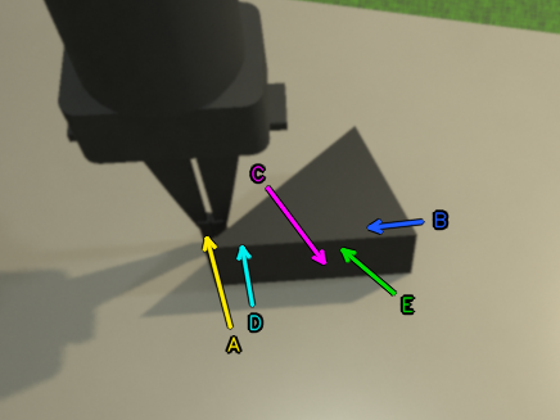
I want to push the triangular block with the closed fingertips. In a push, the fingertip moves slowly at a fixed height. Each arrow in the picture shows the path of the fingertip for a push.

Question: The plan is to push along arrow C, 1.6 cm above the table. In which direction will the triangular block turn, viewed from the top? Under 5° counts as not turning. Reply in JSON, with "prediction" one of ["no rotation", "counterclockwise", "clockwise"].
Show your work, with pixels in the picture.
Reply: The push goes from (268, 188) to (324, 262).
In the picture, it goes mostly down.
The center of mass is at (327, 222). Projected to the push's height, it's at (327, 228).
The push's line passes left of the center of mass.
Pushing down, left of the center of mass, turns it counterclockwise.
Answer: {"prediction": "counterclockwise"}
